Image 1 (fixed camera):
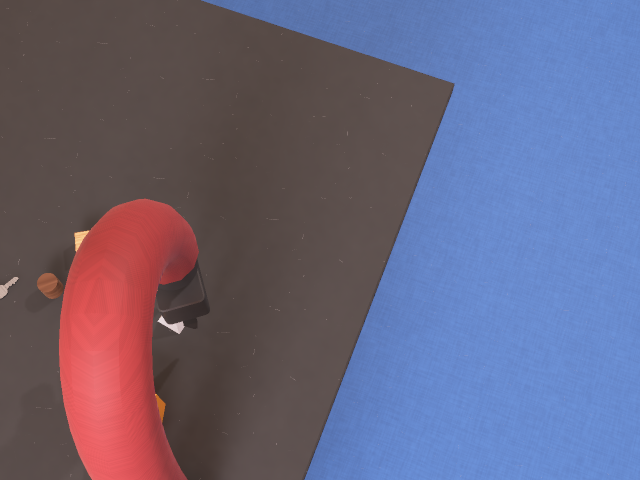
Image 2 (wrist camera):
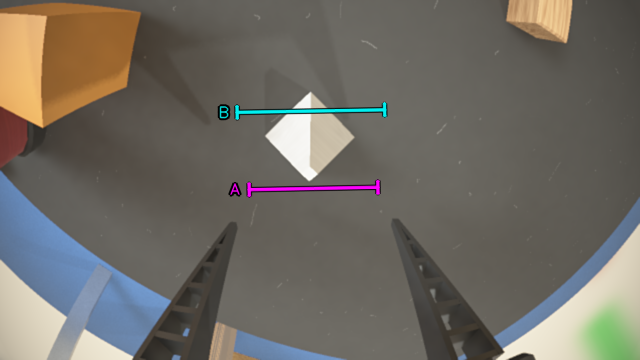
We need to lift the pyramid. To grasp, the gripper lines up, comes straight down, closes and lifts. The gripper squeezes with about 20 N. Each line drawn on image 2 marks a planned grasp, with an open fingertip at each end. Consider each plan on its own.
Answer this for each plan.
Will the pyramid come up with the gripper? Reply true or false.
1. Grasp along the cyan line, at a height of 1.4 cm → false
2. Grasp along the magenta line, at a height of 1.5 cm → false
